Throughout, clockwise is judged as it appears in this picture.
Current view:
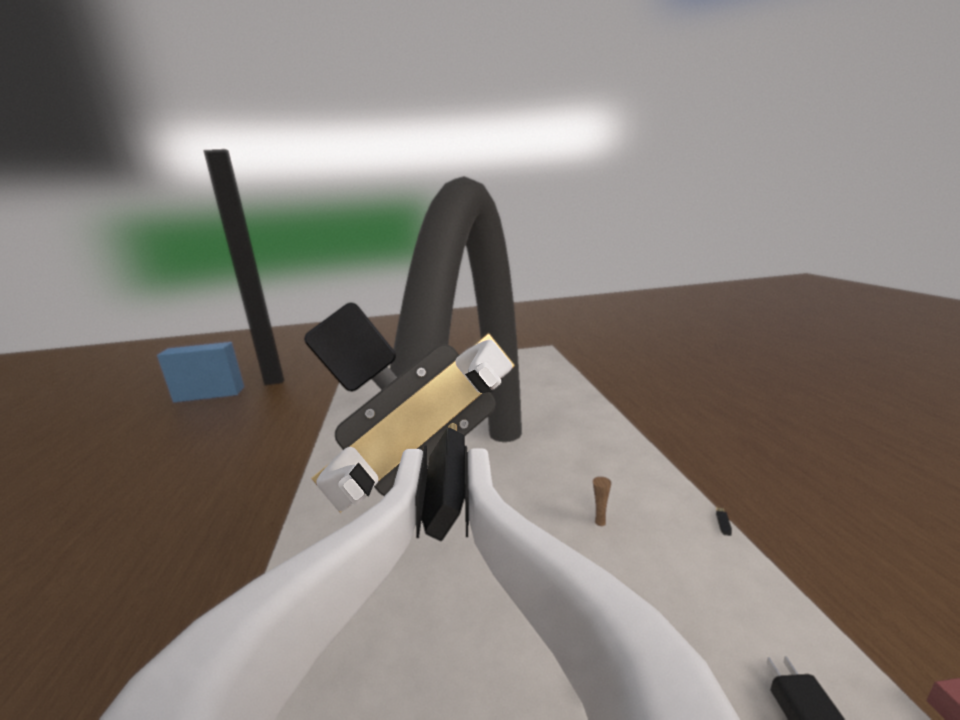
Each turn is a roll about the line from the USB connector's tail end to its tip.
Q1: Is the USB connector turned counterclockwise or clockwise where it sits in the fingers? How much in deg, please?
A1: Clockwise, 30 deg
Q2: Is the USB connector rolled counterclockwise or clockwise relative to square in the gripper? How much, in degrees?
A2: Clockwise, 30 deg
